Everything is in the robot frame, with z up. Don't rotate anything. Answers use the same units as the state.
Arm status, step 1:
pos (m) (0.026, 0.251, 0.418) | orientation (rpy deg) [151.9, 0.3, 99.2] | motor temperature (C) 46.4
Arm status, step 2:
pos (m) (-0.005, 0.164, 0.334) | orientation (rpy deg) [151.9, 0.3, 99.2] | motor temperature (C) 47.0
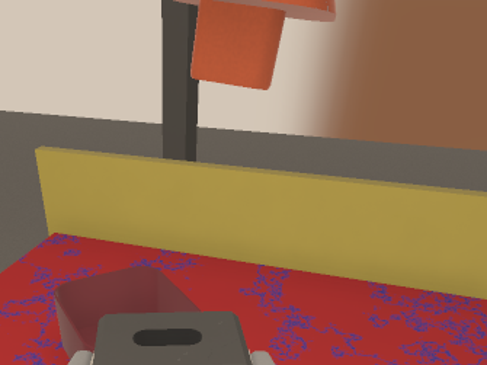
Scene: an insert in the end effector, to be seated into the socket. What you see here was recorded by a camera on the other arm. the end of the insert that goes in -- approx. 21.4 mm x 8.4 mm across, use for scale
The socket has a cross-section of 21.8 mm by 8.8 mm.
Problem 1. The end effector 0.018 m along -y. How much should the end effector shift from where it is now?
(0.000, -0.018, 0.000)
